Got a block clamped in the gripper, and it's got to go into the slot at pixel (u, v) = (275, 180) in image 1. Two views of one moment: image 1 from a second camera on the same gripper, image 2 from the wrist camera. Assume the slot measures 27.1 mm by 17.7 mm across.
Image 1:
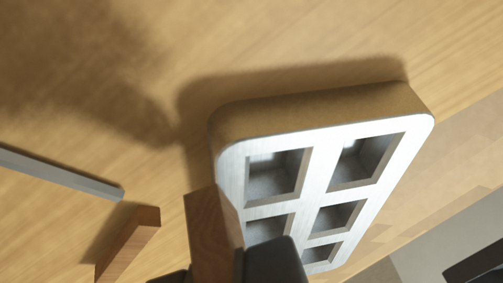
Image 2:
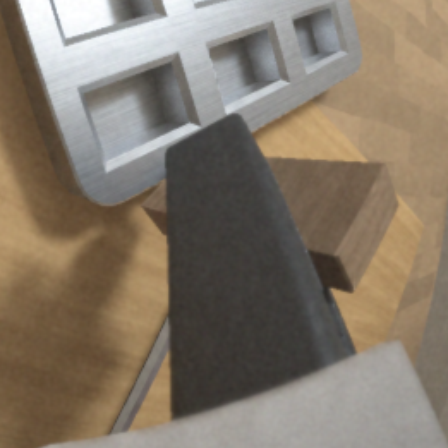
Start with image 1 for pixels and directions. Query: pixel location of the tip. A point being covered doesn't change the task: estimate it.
[211, 202]
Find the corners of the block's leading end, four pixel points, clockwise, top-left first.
[184, 194], [215, 183], [235, 209], [208, 219]
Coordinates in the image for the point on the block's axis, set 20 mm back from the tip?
[223, 265]
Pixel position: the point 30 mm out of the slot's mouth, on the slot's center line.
[305, 267]
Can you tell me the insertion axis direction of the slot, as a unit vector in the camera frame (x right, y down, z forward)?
[-0.23, -0.74, 0.63]
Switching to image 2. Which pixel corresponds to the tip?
[176, 192]
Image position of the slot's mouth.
[144, 108]
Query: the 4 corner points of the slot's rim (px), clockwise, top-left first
[86, 92], [175, 60], [194, 122], [110, 162]
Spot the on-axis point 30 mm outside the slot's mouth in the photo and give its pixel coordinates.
[222, 104]
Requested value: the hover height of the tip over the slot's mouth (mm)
5 mm
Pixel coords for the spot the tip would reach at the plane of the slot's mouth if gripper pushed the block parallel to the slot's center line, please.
[165, 190]
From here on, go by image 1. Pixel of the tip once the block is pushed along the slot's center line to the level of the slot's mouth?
[209, 189]
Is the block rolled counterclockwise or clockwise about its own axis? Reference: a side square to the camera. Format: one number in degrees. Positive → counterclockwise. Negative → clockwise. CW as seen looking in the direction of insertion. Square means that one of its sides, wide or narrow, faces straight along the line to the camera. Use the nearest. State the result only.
15.5
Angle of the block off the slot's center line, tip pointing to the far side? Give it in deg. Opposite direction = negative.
-1.3
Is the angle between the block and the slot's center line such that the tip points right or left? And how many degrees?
right, 0.2 deg
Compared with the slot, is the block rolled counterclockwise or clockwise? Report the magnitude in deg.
counterclockwise, 18.0 deg
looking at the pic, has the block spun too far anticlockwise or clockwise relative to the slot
anticlockwise
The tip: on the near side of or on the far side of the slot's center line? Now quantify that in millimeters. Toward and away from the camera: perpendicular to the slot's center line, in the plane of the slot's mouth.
near side, 5 mm
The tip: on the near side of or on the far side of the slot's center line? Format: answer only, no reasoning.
near side
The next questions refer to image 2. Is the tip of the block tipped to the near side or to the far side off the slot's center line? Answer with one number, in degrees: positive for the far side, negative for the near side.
-1.2
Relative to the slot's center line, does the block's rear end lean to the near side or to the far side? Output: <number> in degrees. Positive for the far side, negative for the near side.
1.2
